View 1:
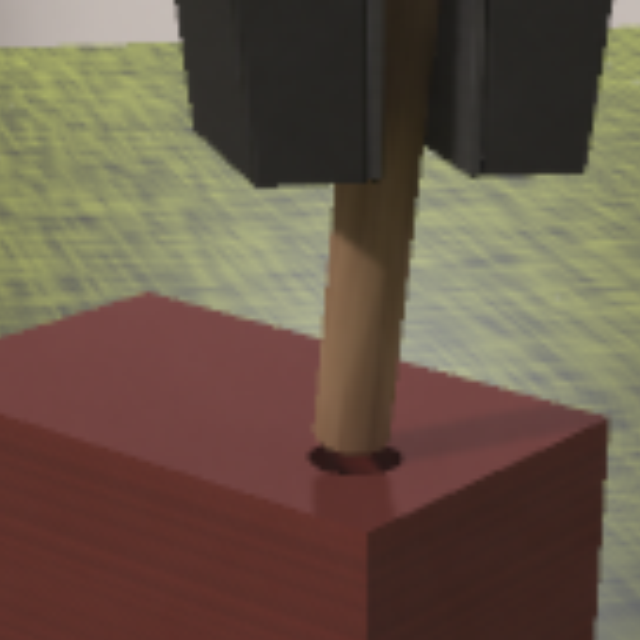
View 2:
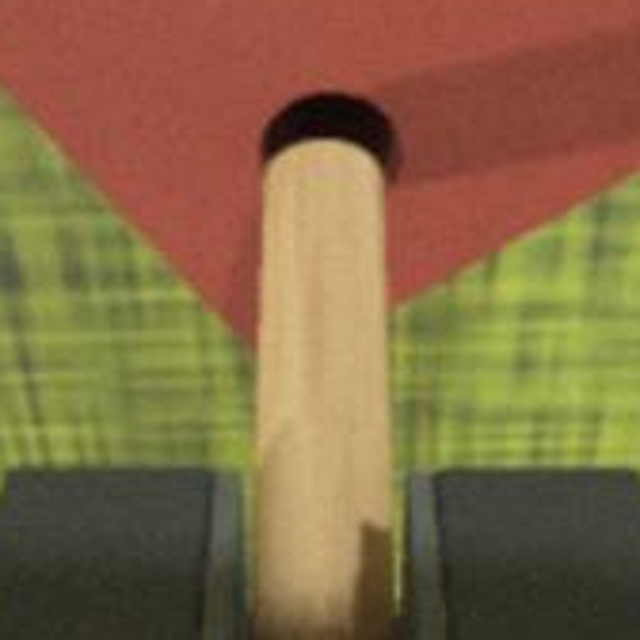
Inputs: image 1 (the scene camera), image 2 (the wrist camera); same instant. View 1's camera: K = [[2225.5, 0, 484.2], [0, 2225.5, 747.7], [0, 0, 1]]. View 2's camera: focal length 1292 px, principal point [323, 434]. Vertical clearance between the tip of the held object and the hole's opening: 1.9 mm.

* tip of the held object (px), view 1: [351, 438]

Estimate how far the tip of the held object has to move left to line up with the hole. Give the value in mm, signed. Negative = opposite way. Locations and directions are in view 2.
-0.4
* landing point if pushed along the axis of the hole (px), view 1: [351, 458]
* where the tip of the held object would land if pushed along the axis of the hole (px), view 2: [323, 158]
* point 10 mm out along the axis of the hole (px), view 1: [356, 350]
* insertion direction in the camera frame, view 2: [0.00, -0.67, 0.74]
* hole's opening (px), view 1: [354, 457]
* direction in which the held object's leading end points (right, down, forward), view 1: [-0.12, 0.73, 0.68]
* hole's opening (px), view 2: [330, 157]
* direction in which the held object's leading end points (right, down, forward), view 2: [0.00, -0.84, 0.54]

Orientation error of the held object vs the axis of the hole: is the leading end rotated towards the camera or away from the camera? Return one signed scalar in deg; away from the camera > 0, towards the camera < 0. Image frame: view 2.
-15

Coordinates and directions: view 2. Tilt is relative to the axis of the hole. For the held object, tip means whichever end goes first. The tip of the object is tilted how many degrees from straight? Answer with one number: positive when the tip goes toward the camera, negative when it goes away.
+15°
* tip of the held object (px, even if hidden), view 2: [323, 175]
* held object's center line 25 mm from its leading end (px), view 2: [323, 556]
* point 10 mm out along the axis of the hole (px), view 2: [330, 251]
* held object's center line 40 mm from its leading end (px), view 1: [394, 13]

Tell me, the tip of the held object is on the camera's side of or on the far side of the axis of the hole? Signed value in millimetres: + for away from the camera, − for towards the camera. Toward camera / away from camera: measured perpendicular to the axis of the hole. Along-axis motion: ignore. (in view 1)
-0.2

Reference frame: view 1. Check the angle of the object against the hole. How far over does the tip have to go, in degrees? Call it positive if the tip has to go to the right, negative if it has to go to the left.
+4°
